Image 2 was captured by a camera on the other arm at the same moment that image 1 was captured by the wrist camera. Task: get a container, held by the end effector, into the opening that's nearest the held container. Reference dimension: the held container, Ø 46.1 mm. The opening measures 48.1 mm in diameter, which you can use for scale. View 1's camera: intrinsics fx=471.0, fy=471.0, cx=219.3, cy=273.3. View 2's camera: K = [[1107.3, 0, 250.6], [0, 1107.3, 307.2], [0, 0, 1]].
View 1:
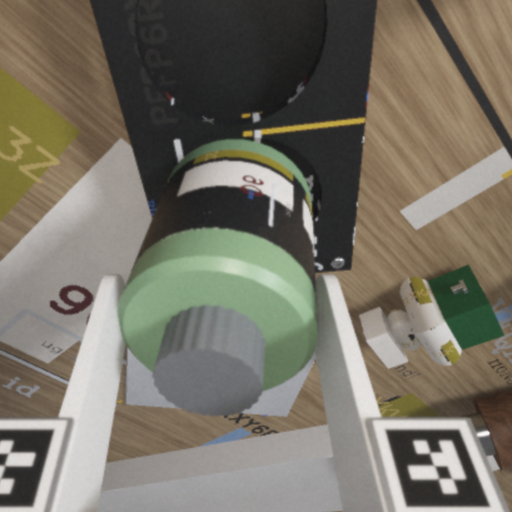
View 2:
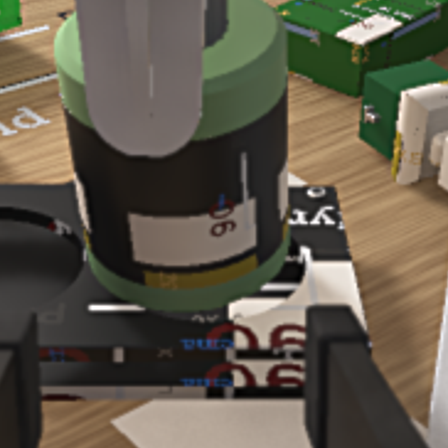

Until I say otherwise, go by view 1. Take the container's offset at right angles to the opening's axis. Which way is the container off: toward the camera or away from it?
Toward the camera, 3.6 mm.
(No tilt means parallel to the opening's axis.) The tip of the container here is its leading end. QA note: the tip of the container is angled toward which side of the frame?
Right
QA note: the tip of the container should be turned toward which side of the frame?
Left
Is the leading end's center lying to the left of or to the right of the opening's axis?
Left
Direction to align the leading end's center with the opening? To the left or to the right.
Right
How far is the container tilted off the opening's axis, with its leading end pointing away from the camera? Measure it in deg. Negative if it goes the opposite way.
+4
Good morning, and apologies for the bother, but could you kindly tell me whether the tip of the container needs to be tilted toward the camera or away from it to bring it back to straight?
Toward
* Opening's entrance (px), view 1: (248, 204)
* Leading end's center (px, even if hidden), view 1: (237, 205)
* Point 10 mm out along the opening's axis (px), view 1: (249, 223)
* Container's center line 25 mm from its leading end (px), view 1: (229, 253)
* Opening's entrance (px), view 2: (204, 260)
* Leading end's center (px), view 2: (189, 250)
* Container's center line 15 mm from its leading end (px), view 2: (184, 198)
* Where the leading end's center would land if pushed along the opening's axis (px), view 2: (189, 268)
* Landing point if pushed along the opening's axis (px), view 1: (237, 195)
